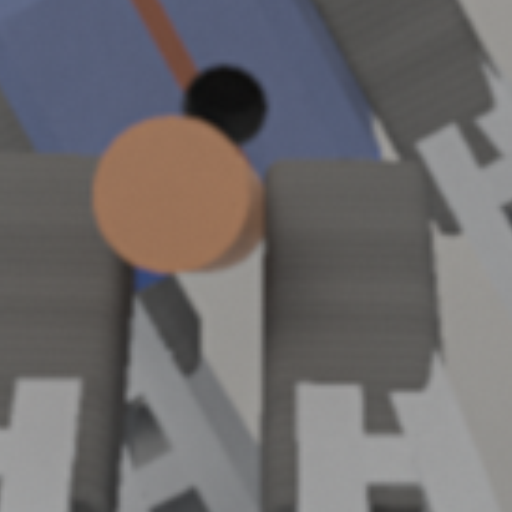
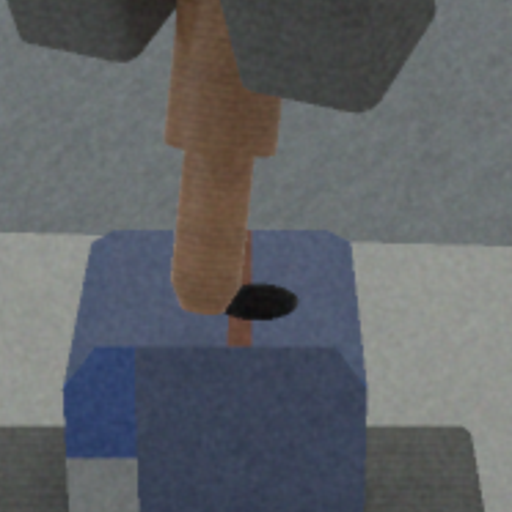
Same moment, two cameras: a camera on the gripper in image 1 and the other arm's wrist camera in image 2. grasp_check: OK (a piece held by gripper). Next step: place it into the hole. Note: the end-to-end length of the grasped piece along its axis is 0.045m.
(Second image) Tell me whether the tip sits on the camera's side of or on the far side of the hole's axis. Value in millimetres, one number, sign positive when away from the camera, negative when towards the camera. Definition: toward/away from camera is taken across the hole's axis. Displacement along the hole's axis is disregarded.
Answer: -5.7
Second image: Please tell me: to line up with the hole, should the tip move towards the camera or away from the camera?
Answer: away
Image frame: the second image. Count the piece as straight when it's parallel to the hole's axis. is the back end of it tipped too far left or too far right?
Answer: right
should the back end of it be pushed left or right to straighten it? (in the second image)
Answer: left
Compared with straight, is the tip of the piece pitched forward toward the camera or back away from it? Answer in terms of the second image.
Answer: The tip is pitched forward toward the camera.
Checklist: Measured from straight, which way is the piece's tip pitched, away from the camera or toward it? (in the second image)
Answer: The tip is pitched 14° toward the camera.
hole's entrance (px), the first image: [224, 106]
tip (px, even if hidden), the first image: [217, 215]
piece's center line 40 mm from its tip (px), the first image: [177, 197]
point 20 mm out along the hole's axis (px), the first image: [215, 174]
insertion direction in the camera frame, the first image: [0.02, -0.14, 0.99]
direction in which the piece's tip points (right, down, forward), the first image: [0.03, 0.12, 0.99]
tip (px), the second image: [202, 309]
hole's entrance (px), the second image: [257, 301]
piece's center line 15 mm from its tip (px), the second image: [226, 85]
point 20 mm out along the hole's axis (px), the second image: [257, 27]
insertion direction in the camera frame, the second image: [0.00, 0.90, 0.43]
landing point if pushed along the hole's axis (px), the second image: [203, 340]
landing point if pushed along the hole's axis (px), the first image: [218, 206]
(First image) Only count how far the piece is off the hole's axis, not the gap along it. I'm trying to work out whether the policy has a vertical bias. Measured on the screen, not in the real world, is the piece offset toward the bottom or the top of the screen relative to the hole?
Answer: Bottom
